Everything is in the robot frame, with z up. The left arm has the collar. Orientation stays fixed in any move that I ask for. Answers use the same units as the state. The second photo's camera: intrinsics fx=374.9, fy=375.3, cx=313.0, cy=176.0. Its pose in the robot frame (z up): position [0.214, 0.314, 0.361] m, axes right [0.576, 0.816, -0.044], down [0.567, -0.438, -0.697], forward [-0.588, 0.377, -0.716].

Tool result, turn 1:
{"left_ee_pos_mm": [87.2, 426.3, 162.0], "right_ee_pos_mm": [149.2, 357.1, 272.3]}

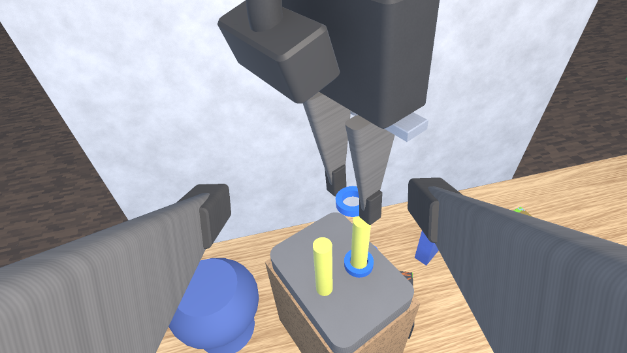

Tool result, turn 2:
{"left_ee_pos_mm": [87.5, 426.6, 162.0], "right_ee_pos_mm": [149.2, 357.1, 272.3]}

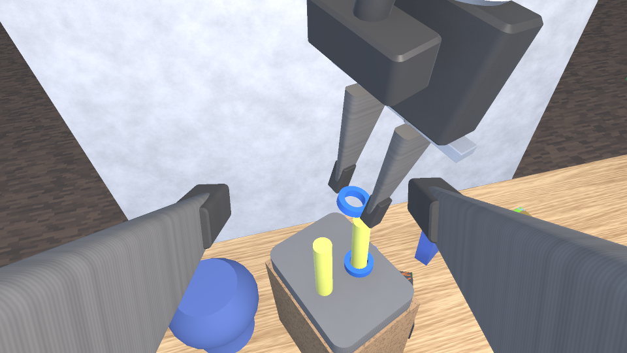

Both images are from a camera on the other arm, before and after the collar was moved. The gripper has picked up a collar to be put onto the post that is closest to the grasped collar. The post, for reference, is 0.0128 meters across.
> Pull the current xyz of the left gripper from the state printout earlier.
[87.5, 426.6, 162.0]
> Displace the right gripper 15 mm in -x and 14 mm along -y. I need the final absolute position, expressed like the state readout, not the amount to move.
[134.2, 343.1, 272.3]
